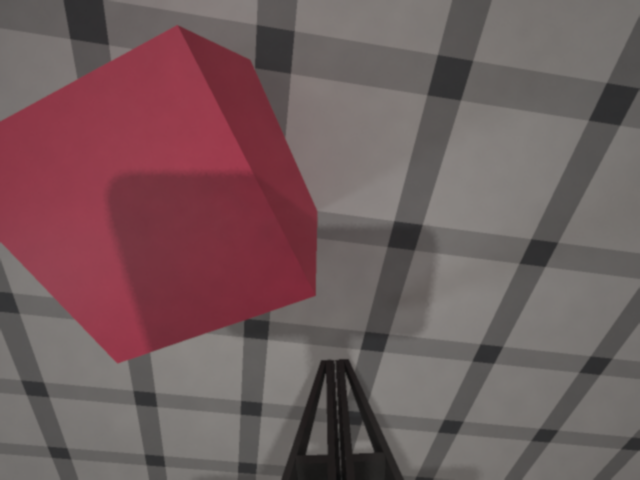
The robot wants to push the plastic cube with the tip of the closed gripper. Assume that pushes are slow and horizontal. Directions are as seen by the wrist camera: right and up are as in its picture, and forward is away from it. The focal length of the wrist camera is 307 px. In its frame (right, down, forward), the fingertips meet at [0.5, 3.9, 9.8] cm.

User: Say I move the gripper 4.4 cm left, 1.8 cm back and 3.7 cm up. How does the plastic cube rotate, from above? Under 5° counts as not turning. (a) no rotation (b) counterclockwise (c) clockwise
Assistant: c

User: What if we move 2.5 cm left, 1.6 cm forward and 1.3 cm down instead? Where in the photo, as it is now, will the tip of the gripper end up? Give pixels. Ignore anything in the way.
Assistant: [264, 381]

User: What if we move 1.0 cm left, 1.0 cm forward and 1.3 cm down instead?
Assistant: [305, 388]
